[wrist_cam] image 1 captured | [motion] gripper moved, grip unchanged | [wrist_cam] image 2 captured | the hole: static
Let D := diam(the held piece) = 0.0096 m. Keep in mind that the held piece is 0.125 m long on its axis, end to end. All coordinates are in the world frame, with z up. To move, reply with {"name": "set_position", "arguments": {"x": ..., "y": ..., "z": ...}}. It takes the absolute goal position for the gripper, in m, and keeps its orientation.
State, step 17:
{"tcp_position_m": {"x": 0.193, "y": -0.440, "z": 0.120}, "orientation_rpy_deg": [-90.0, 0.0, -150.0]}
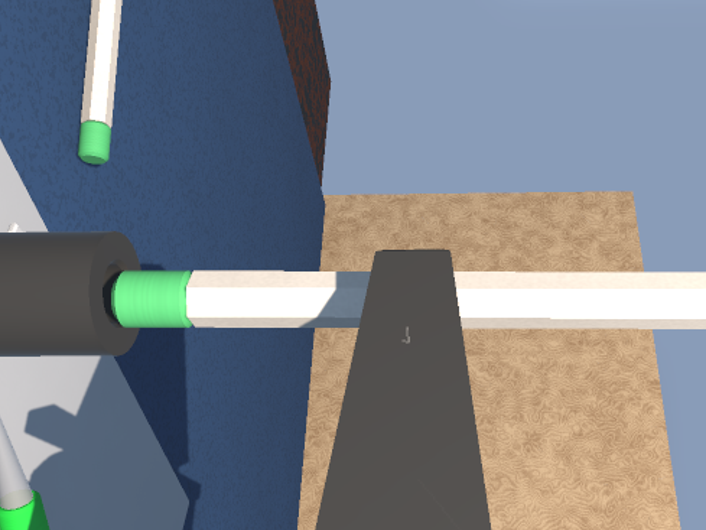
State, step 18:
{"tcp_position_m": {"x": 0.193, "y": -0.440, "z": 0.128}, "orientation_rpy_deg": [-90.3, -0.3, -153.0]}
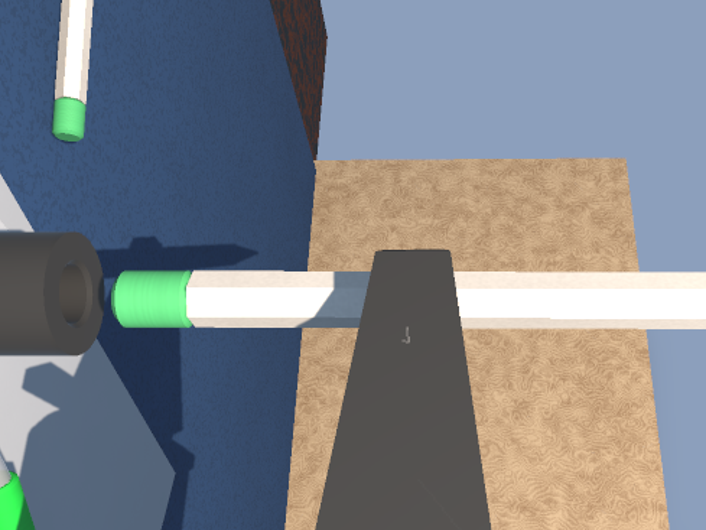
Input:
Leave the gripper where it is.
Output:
{"name": "set_position", "arguments": {"x": 0.193, "y": -0.440, "z": 0.128}}
